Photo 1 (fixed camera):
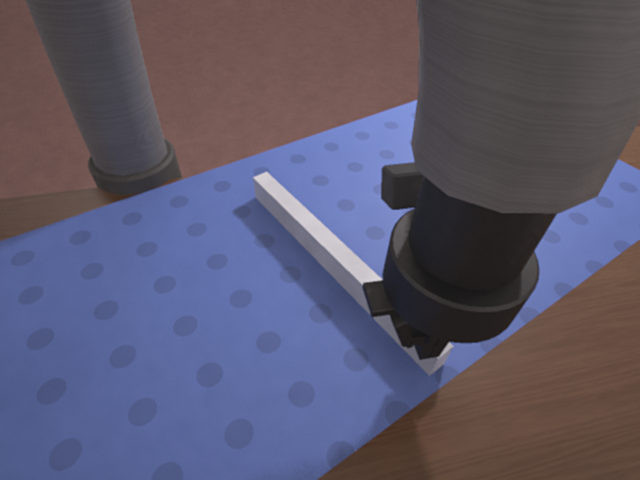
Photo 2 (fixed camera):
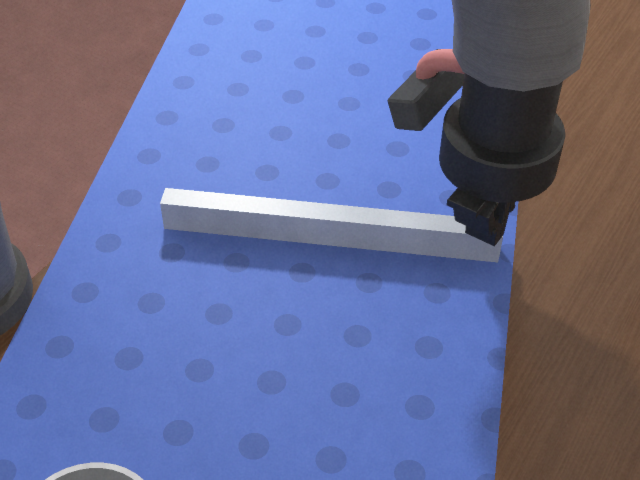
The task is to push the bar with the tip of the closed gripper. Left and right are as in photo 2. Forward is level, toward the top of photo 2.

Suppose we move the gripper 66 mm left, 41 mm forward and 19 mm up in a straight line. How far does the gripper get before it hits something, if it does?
All the way
